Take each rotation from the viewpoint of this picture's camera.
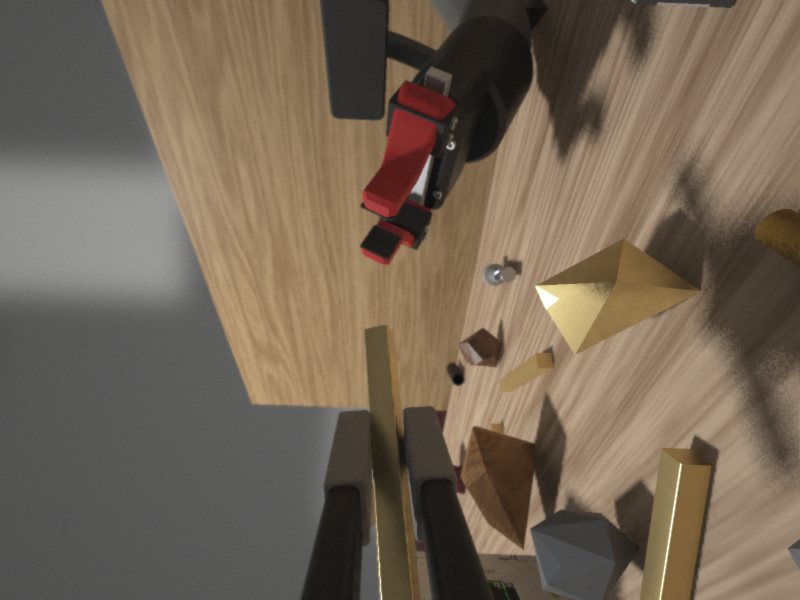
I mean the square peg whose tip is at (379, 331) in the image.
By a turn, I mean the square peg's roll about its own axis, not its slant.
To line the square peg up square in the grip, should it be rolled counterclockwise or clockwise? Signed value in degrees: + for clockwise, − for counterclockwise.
17.0
